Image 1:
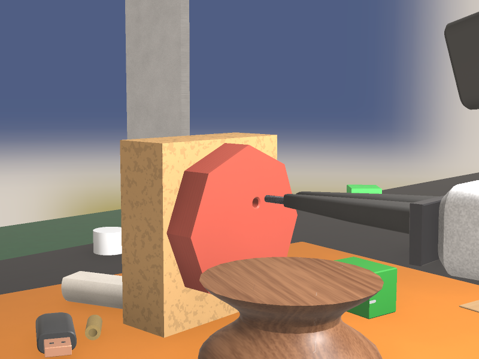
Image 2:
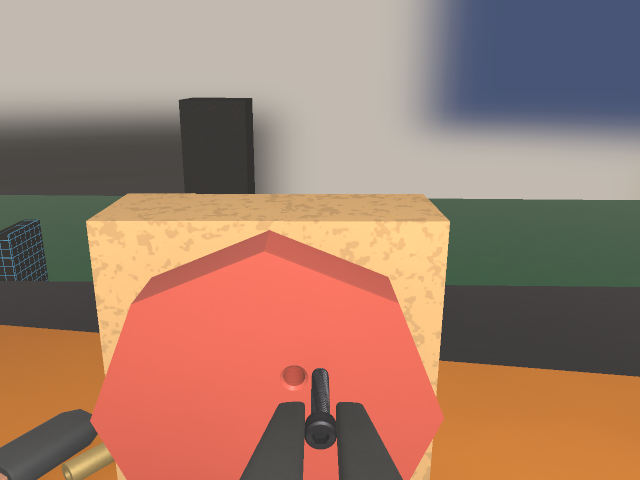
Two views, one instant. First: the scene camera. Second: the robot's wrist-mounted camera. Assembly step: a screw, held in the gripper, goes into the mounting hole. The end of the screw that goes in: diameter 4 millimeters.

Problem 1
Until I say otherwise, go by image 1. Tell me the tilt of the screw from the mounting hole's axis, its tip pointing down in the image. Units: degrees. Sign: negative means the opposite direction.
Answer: 1
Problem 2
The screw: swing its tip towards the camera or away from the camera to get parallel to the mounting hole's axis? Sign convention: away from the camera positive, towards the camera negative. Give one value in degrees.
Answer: -1
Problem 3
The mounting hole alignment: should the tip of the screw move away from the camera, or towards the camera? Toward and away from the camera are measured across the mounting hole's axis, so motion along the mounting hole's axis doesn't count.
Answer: towards
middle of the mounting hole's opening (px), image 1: [256, 203]
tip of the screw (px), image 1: [266, 198]
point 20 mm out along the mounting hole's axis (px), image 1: [286, 207]
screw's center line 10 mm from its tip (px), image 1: [281, 200]
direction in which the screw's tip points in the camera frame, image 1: [-0.73, -0.07, 0.68]
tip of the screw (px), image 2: [320, 375]
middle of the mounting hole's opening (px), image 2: [294, 378]
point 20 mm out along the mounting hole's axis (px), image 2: [291, 431]
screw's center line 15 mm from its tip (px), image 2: [320, 412]
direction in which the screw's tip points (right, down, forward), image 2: [0.00, -0.27, 0.96]
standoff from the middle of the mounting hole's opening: 2 mm
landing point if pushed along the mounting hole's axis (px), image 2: [319, 370]
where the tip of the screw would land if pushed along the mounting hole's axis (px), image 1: [263, 198]
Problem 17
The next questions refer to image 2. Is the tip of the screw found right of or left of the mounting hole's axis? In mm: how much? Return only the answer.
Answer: 6 mm right
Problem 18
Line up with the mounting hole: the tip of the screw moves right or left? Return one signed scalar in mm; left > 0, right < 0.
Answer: 6
